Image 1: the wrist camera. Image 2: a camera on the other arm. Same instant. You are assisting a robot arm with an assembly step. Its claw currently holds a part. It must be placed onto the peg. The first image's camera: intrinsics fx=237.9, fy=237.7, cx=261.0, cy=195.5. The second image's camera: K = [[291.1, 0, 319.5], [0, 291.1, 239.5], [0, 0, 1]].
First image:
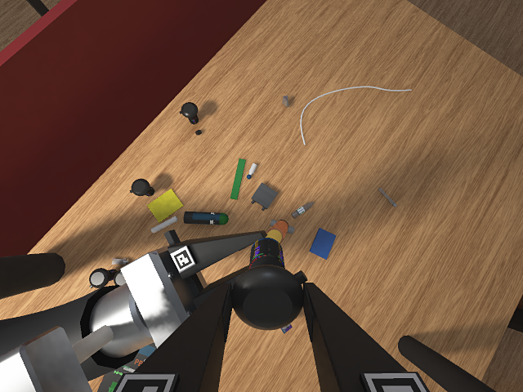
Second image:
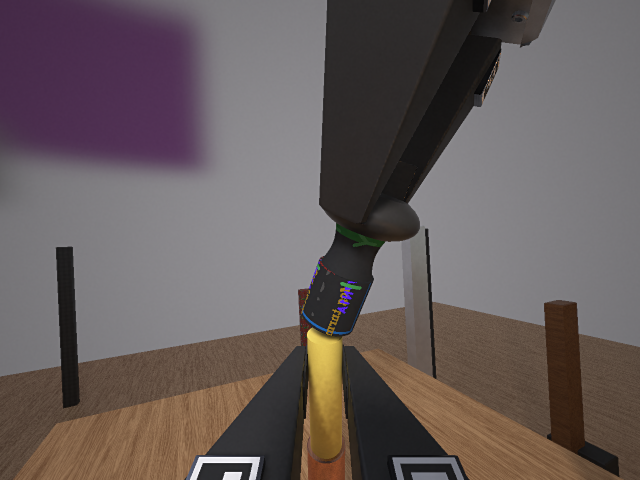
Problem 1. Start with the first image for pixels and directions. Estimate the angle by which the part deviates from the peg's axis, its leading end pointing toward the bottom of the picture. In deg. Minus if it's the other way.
-17.2

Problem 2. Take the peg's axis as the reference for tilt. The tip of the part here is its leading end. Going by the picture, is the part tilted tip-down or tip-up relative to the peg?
tip-up

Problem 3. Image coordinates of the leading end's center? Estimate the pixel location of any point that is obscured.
[266, 251]

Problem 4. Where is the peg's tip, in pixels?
[265, 249]

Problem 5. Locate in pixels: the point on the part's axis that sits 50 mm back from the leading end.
[267, 298]

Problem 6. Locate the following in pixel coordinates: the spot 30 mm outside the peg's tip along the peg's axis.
[258, 259]

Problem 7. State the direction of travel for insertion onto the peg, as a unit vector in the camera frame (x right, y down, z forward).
[0.17, 0.01, 0.99]

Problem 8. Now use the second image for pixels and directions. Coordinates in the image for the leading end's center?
[327, 318]

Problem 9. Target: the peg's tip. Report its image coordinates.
[324, 334]

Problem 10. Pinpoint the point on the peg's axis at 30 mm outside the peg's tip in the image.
[324, 269]

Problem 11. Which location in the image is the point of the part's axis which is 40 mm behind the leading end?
[359, 234]

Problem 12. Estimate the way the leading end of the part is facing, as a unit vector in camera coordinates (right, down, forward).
[-0.32, 0.91, 0.27]

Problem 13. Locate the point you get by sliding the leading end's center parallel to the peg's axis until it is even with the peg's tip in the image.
[327, 331]

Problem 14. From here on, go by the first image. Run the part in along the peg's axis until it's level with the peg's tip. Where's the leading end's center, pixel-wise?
[267, 249]

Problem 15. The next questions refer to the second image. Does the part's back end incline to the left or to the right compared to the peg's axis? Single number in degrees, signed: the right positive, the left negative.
19.3
